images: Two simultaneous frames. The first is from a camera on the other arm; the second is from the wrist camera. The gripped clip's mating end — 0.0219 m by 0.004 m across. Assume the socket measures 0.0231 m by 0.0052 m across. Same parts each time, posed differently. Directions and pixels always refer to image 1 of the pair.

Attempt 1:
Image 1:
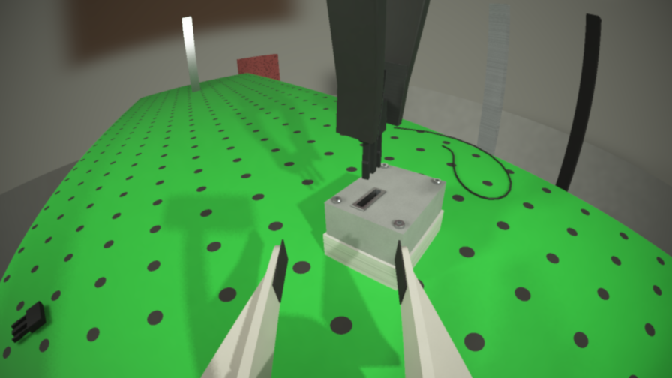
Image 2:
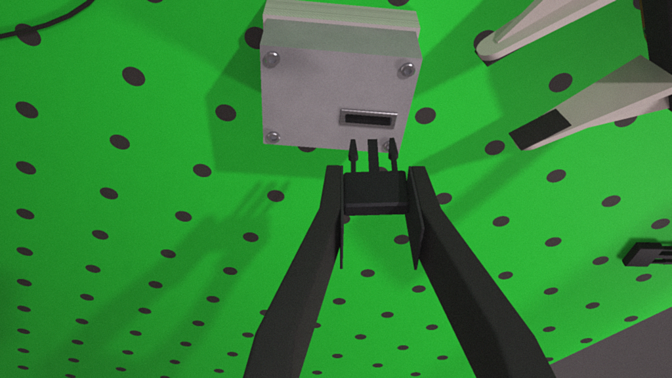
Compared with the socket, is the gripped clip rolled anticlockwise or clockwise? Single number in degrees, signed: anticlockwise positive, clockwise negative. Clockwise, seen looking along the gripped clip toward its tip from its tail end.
9
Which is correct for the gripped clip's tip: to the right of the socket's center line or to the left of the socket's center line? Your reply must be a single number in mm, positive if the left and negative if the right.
-1
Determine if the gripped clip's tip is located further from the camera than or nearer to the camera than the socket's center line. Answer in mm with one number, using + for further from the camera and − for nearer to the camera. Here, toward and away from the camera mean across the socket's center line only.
-2
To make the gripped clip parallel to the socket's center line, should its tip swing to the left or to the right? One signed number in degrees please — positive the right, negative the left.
1

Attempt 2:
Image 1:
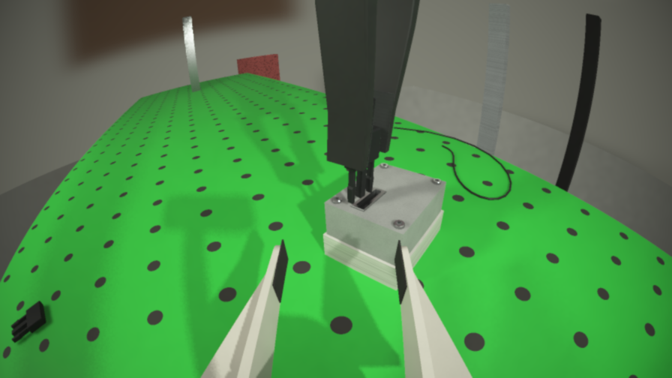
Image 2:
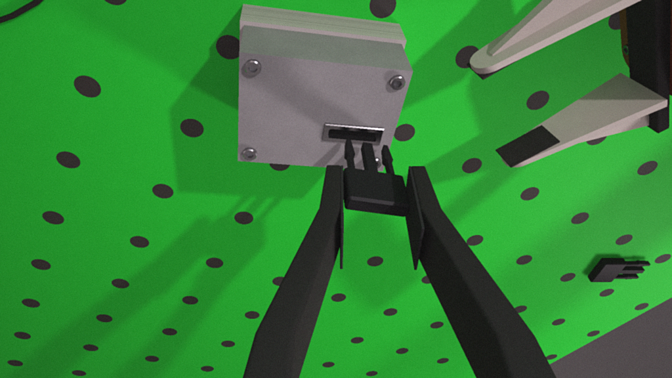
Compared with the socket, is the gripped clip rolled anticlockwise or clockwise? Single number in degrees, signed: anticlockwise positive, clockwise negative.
-4
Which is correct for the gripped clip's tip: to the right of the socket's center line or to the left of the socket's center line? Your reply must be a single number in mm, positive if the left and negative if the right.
6
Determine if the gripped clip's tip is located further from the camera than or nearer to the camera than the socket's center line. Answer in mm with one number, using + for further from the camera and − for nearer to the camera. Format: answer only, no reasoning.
-4
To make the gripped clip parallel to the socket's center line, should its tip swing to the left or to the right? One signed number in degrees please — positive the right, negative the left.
3

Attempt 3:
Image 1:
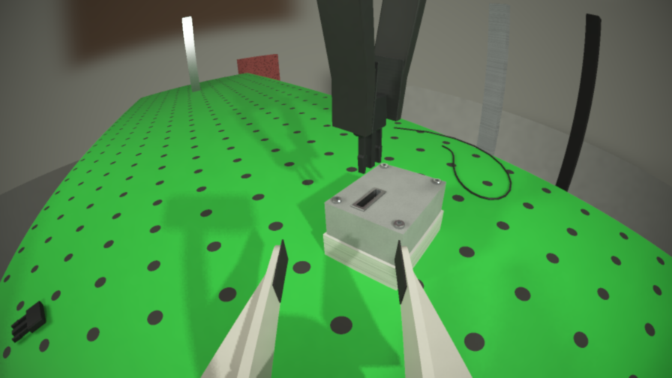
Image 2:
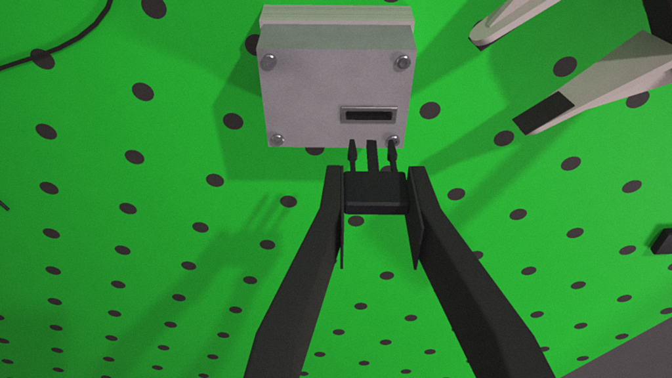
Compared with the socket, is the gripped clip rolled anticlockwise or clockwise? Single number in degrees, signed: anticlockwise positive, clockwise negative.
0
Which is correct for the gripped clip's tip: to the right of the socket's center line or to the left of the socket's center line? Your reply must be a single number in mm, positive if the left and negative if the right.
0
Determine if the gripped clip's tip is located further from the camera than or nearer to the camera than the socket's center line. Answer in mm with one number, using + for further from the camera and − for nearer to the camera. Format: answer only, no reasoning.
0
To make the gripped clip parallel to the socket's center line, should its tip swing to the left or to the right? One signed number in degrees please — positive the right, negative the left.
0

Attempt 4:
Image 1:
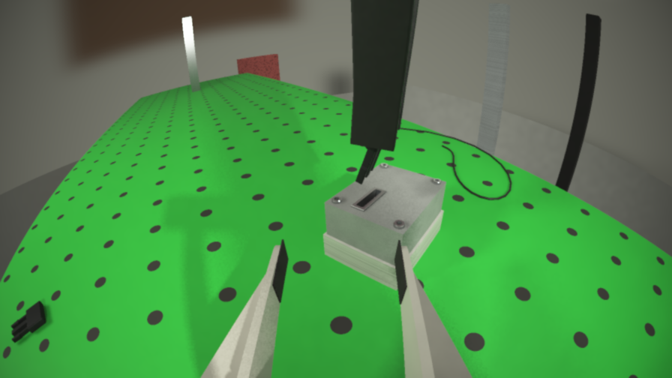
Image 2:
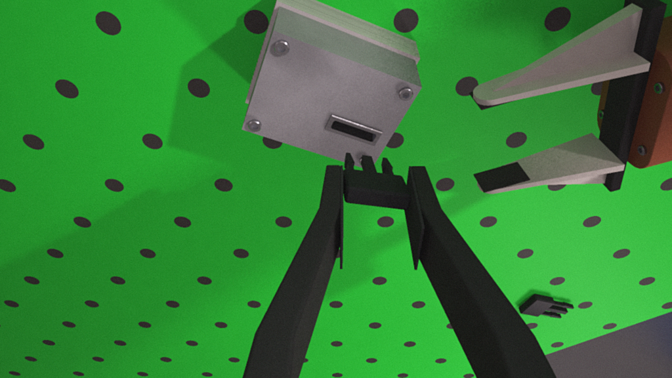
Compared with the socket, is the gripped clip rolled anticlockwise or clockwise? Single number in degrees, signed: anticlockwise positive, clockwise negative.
13
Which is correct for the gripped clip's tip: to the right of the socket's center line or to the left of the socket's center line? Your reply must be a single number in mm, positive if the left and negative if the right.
3
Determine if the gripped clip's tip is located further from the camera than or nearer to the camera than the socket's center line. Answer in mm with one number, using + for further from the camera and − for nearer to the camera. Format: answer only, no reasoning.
-5
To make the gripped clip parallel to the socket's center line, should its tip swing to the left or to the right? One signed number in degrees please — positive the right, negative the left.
18
